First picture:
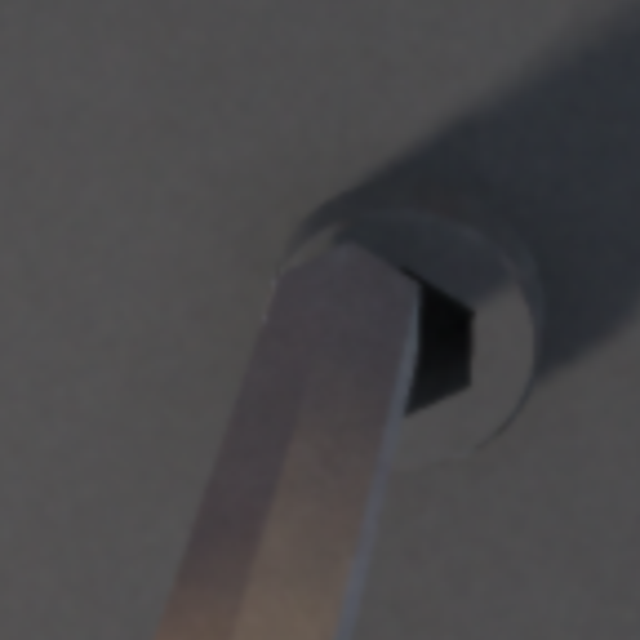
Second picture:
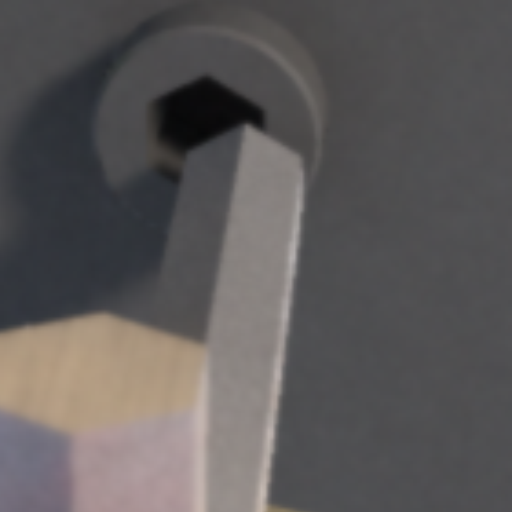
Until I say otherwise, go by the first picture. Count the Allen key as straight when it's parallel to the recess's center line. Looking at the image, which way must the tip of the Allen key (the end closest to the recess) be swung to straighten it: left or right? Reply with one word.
left
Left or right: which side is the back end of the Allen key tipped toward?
Left
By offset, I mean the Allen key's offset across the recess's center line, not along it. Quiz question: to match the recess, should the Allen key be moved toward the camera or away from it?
Away from it
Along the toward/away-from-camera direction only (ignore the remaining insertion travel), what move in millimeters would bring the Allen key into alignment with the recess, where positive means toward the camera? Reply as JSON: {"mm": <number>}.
{"mm": -1.9}
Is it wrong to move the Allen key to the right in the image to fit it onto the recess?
No
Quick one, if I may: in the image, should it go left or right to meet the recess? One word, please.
right
